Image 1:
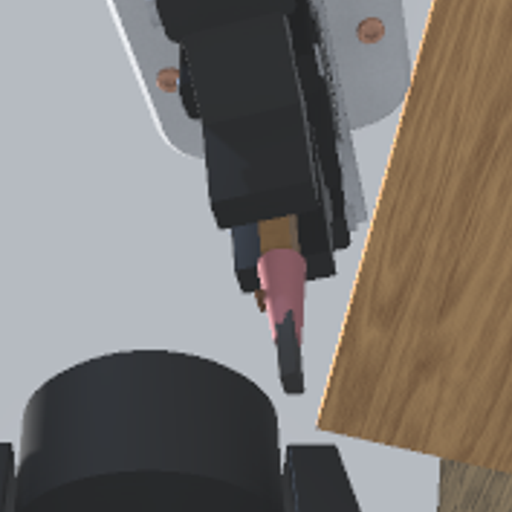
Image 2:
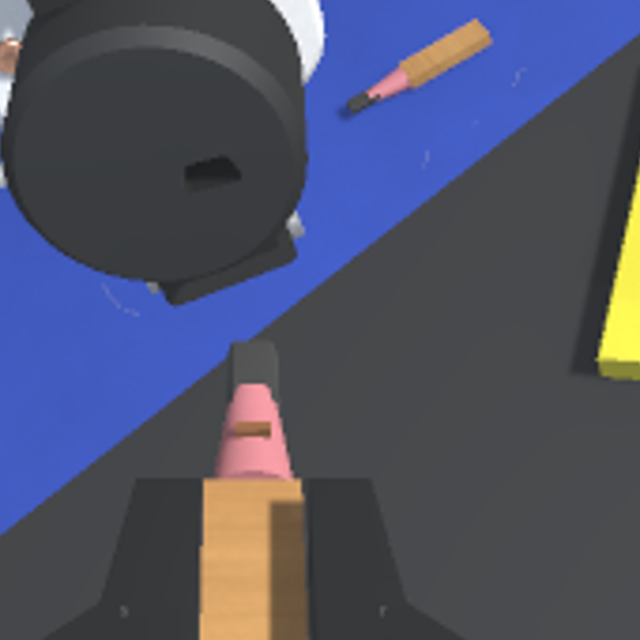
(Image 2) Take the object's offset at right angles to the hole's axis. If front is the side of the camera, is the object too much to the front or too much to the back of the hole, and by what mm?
Too much to the back, 15.3 mm.
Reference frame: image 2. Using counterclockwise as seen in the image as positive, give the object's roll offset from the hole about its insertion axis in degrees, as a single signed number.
-17
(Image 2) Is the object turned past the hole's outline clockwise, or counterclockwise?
clockwise
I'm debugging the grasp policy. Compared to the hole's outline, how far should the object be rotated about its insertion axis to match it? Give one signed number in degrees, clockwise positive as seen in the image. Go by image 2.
-17°
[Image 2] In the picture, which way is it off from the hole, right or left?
right
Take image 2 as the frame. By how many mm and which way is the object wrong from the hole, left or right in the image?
4.4 mm right
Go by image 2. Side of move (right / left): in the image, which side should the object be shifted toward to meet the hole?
Left
